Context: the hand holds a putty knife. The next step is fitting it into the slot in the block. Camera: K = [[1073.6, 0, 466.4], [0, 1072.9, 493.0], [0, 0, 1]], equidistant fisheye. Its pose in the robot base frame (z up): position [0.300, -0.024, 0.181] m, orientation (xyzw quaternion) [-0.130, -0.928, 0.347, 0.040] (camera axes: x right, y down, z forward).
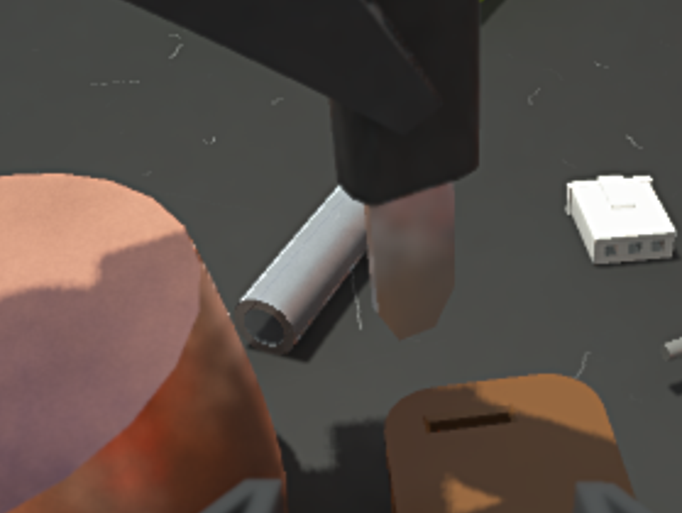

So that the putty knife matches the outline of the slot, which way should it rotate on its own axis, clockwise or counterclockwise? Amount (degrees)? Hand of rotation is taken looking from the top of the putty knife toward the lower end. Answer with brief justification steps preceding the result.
Across its lower end, its midline runs from (398, 339) to (433, 325)
Matched to the slot, that would run from (396, 334) to (435, 329)
So it's rolled about 20° counterclockwise
=> 20° clockwise
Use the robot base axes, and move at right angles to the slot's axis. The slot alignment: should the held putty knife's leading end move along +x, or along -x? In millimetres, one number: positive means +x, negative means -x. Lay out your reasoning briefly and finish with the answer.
Move right ≈ 8.8 mm, along [-0.97, 0.23, 0.00]
Move farther from the camera ≈ 1.3 mm, along [-0.23, -0.97, 0.00]
x: 8.8 × -0.97 + 1.3 × -0.23 = -8.8 mm
=> -8.8
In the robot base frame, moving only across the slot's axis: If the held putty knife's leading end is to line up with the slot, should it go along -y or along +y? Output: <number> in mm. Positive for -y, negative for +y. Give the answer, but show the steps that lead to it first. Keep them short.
Move right ≈ 8.8 mm, along [-0.97, 0.23, 0.00]
Move farther from the camera ≈ 1.3 mm, along [-0.23, -0.97, 0.00]
y: 8.8 × 0.23 + 1.3 × -0.97 = 0.8 mm
=> -0.8
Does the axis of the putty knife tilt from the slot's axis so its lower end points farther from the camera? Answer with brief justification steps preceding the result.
If it were straight, the putty knife would be seen about 50° from end-on
It's seen about 48° from end-on
Its top leans 50 - 48 = 2° closer to the camera, so its lower end points farther from the camera
=> yes
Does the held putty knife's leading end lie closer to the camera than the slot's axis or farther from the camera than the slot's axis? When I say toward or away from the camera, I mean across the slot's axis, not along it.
closer
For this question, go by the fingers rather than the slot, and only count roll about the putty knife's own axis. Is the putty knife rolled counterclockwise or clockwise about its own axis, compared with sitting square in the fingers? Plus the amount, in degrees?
20° counterclockwise
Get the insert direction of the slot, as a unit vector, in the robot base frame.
[0.00, 0.00, -1.00]
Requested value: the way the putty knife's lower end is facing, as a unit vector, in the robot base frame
[0.00, -0.04, -1.00]
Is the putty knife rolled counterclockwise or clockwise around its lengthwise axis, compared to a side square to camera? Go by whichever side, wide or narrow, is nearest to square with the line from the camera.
counterclockwise
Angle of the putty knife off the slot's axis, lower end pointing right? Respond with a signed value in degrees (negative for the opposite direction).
-1
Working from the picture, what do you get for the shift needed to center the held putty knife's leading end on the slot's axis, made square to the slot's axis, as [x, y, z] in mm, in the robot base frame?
[-8.9, 0.7, 0.0]
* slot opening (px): (470, 418)
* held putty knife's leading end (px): (415, 332)
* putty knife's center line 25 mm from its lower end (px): (410, 210)
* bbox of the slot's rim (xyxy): [428, 408, 511, 429]
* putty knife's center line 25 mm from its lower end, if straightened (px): (408, 207)
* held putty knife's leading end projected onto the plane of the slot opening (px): (422, 425)
